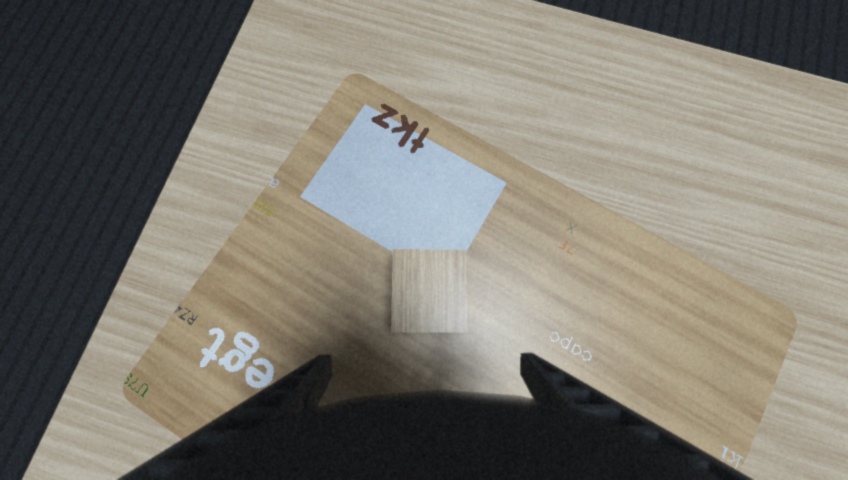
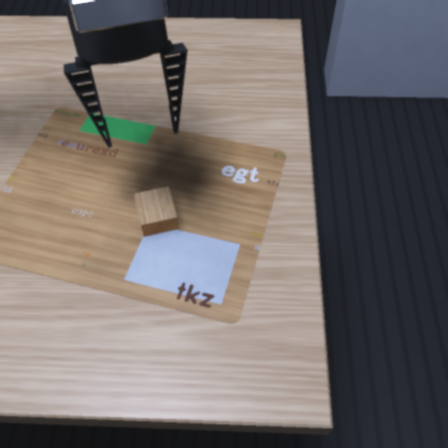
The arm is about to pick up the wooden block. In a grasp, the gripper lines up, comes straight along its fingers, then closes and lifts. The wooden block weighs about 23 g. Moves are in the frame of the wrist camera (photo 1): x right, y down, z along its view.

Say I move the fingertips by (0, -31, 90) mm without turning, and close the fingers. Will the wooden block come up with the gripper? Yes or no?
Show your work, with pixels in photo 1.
Open fingertips: (369, 258) and (480, 257)
Their height above the table: 11 mm
Way in: clear.
The fingers overlap it by 14 mm from their tips.
Width at the pads: 38 mm
Once gripped, the pads press on it head-on.
Weight: about 23 g
Center of mass: (428, 291)
The pads can hold that.
Answer: Yes
